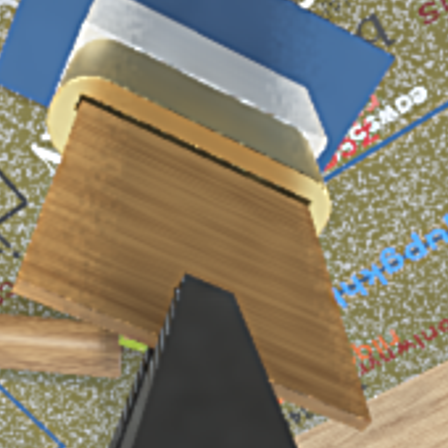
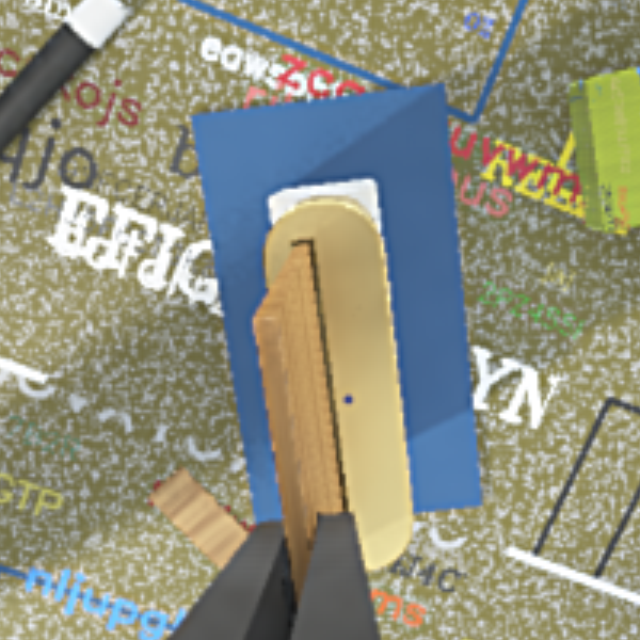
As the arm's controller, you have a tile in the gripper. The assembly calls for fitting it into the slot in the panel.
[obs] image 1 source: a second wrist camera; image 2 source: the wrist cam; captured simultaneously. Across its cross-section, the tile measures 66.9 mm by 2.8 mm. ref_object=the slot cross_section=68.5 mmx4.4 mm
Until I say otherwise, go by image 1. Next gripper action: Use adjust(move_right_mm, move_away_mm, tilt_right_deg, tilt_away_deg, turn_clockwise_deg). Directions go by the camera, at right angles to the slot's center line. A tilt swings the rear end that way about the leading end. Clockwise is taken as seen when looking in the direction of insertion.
adjust(-0.1, 0.1, 0, 0, 0)
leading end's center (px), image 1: (197, 160)
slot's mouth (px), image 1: (197, 157)
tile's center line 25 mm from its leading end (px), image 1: (198, 201)
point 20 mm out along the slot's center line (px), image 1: (197, 188)
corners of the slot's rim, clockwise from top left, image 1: (81, 93), (311, 202), (303, 215), (74, 108)
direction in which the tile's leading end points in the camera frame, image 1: [0.01, -0.53, 0.85]
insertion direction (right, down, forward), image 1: [0.00, -0.53, 0.85]
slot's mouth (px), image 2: (323, 402)
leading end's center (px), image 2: (322, 404)
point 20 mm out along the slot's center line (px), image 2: (320, 428)
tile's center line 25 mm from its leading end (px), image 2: (319, 439)
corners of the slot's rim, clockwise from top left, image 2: (291, 241), (312, 239), (352, 549), (333, 551)
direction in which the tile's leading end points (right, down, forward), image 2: [-0.01, -0.27, 0.96]
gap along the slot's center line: 2.3 mm
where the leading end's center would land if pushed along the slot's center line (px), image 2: (322, 402)
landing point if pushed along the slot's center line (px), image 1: (197, 156)
